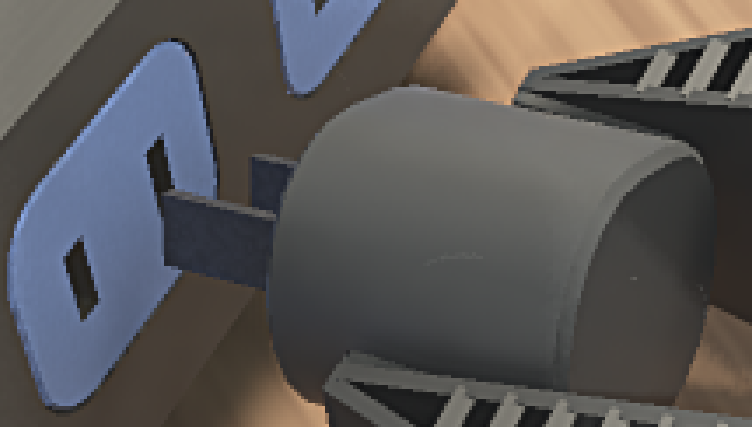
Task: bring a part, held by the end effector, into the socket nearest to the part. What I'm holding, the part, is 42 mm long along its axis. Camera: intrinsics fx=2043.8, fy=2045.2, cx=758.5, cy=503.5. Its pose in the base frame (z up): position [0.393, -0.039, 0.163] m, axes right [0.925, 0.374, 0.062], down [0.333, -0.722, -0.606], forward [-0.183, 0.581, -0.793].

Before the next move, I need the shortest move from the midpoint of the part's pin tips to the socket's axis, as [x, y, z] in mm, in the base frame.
[0.5, -9.8, 5.9]

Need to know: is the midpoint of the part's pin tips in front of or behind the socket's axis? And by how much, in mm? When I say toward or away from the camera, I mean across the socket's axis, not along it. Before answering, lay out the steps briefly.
Tip at (210, 206), socket at (122, 227)
Gap along the axis ≈ 1.6 mm
Pushed straight in, it lands at (192, 201)
Its miss has a component of 60.4 px away from the viewer
Scale that way ≈ 5.6 px/mm
Offset = 60.4 / 5.6 = 10.8 mm
Answer: behind, 10.8 mm

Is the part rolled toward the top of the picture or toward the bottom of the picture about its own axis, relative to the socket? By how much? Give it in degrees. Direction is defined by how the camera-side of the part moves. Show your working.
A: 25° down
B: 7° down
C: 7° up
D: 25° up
Across its tip, its midline runs from (209, 171) to (210, 241)
Matched to the socket, that would run from (200, 178) to (219, 233)
So it's rolled about 25° toward the top of the picture
Answer: D

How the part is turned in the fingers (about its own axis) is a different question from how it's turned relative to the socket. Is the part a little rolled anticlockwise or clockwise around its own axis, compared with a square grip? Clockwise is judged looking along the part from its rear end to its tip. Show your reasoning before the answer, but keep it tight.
Across its tip, its midline runs from (209, 171) to (210, 241)
Square in the fingers, that would run from (200, 179) to (219, 233)
So it's rolled about 25° clockwise
Answer: clockwise

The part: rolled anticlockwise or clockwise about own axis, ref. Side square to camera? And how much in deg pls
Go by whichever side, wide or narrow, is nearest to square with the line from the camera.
anticlockwise, 23°

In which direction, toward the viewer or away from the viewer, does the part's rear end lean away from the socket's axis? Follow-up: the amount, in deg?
toward, 8°

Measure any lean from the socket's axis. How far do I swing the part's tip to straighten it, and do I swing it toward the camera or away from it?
8°, toward the camera

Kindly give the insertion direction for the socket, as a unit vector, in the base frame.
[-1.00, -0.05, 0.00]

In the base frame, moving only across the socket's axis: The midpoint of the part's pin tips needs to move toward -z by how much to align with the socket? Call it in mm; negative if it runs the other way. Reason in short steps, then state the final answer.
Move toward the bottom of the picture ≈ 3.8 mm, along [0.04, -0.77, -0.64]
Move away from the viewer ≈ -10.8 mm, along [-0.03, 0.64, -0.77]
z: 3.8 × -0.64 + -10.8 × -0.77 = 5.9 mm
Answer: -5.9

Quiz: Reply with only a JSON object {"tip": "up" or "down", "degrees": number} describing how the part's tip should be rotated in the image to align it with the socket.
{"tip": "up", "degrees": 3}

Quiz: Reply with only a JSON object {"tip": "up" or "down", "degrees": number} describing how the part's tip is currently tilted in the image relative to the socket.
{"tip": "down", "degrees": 3}

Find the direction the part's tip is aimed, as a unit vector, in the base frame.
[-0.99, 0.00, -0.14]

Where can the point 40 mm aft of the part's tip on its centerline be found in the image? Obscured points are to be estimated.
(629, 306)

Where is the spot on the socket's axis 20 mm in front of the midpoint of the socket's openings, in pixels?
(346, 296)

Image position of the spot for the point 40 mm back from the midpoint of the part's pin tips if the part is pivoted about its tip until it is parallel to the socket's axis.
(641, 338)
